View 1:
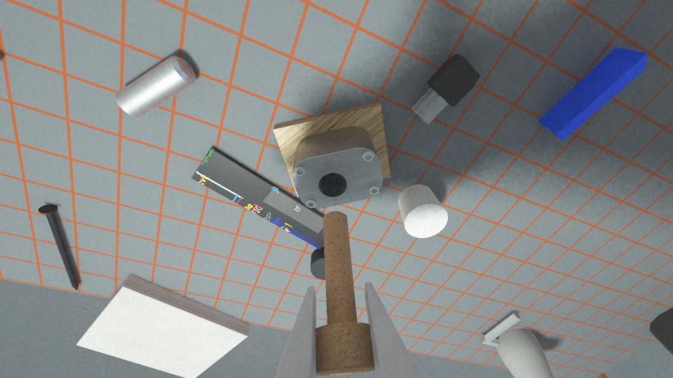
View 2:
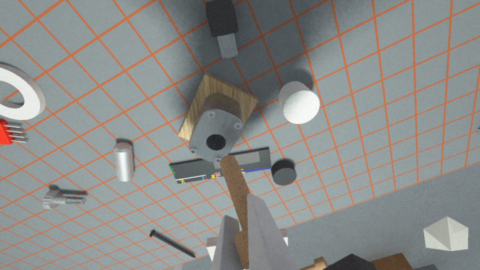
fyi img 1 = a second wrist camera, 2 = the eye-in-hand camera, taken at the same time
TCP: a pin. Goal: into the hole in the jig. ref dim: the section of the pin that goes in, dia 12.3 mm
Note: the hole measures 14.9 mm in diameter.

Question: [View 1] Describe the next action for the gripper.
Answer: Tilt the pin's back end 21° toward the camera, pivoting on its tip. Move the pin 10.5 mm toward the camera. Then push it straight in.
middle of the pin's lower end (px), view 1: (334, 216)
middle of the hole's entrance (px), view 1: (332, 185)
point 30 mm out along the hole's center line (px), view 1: (335, 221)
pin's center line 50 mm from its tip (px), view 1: (342, 321)
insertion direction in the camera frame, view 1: [-0.06, -0.56, 0.83]
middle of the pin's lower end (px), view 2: (227, 160)
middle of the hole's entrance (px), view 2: (216, 142)
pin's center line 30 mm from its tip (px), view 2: (241, 196)
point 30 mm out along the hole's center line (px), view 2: (213, 169)
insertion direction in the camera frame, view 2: [-0.06, -0.56, 0.83]
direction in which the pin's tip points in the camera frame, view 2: [-0.34, -0.69, 0.64]
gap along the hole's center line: 13.5 mm
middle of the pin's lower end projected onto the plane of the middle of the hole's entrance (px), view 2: (227, 149)
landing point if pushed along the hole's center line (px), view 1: (333, 201)
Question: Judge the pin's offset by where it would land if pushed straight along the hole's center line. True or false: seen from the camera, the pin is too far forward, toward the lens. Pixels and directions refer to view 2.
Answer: False
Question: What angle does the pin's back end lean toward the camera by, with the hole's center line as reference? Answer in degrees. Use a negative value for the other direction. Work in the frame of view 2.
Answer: -11
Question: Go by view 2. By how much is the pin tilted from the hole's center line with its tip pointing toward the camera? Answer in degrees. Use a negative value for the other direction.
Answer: 11
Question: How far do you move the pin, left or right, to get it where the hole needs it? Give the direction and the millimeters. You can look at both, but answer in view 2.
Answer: 8.8 mm left
